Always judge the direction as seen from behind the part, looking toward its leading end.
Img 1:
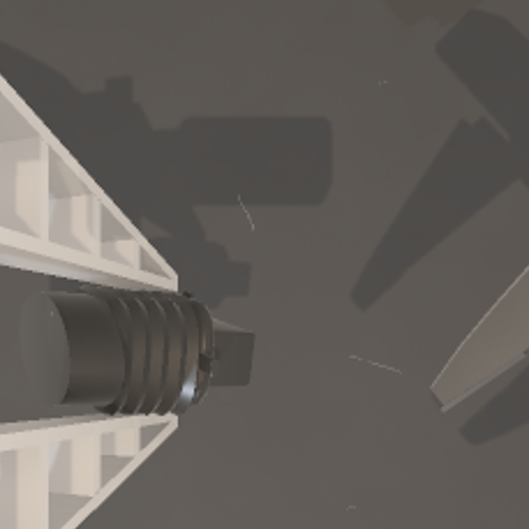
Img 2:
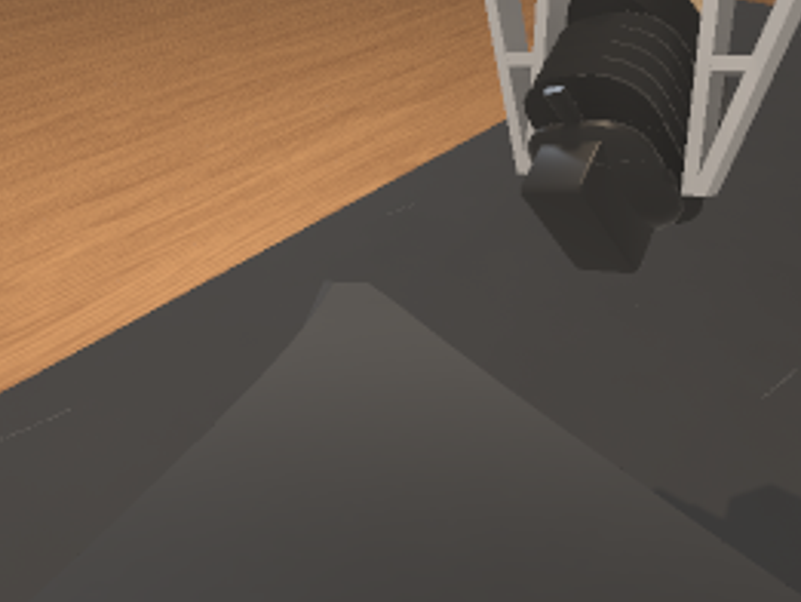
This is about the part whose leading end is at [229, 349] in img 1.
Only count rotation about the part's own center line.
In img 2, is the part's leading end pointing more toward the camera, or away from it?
toward
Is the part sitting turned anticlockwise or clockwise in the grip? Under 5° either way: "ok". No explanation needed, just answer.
clockwise
